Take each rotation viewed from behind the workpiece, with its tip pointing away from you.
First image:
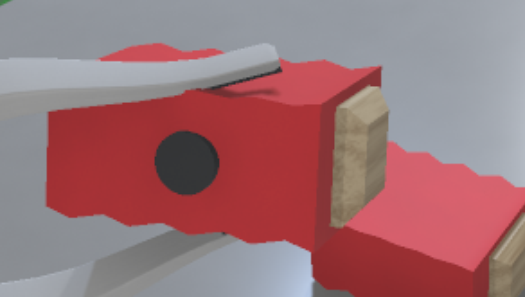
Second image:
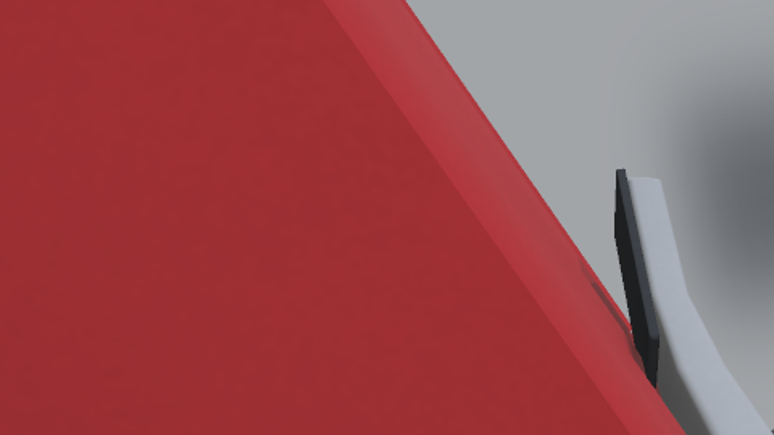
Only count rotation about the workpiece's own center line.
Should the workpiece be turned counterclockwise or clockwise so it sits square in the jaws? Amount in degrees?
32° clockwise
